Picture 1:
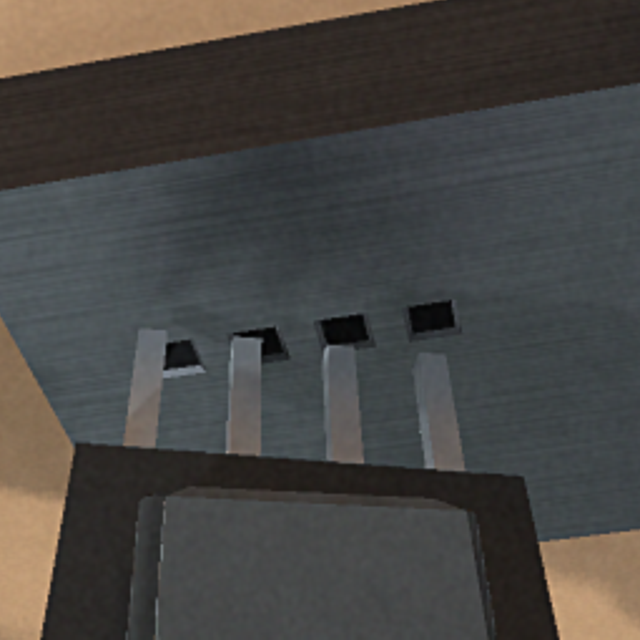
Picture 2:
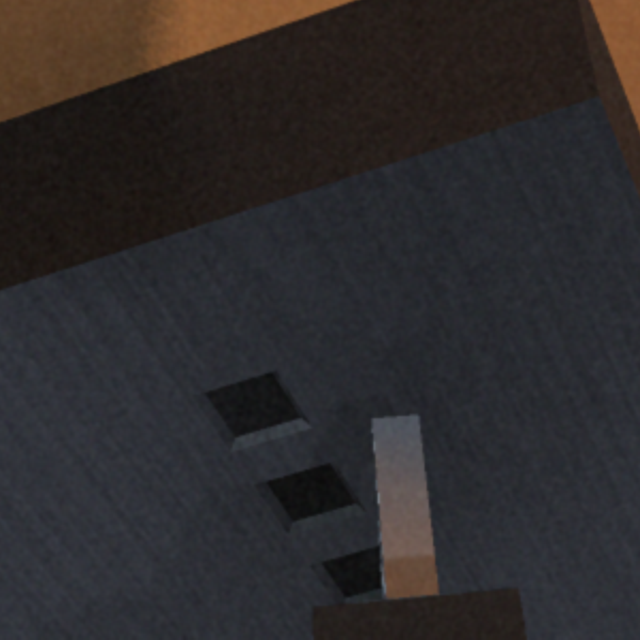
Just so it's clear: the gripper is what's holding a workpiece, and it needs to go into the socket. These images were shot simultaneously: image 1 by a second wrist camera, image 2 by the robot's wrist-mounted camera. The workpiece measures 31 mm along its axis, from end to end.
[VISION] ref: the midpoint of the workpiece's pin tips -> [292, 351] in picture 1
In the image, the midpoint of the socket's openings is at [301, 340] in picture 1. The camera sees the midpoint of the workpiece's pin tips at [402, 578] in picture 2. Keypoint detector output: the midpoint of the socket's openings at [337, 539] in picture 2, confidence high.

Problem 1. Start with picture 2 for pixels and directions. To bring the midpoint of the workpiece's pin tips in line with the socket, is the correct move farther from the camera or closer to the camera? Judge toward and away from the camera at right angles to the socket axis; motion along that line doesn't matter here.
farther

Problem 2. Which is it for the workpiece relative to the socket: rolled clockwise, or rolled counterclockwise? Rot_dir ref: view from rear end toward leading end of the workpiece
clockwise

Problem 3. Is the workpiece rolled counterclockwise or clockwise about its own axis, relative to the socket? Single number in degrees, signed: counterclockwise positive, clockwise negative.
-20

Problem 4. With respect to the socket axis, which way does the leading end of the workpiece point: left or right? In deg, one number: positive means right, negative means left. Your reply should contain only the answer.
-3

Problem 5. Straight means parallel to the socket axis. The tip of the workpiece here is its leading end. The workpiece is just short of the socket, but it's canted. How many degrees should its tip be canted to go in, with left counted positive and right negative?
-3°

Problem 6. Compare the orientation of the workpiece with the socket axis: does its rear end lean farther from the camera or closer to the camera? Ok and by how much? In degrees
closer, 1°

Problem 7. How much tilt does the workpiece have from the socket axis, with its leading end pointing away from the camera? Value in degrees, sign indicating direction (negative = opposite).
1

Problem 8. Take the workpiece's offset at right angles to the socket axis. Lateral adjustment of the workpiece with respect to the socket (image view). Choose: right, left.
Left
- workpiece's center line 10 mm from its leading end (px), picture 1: [294, 455]
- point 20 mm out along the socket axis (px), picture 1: [309, 561]
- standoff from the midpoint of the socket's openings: 4 mm
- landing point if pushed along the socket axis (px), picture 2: [400, 520]
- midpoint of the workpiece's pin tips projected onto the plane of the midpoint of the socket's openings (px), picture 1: [291, 312]

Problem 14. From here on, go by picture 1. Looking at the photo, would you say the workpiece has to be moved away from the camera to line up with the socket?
Yes

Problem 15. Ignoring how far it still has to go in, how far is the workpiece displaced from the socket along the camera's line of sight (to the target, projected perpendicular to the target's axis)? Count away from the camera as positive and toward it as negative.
-4 mm
